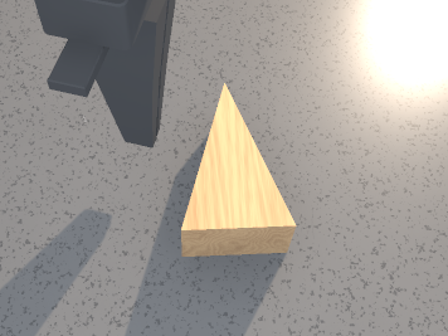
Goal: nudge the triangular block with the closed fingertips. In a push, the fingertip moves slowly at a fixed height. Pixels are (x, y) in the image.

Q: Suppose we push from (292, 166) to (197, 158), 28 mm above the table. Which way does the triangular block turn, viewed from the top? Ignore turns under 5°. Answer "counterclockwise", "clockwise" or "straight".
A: counterclockwise
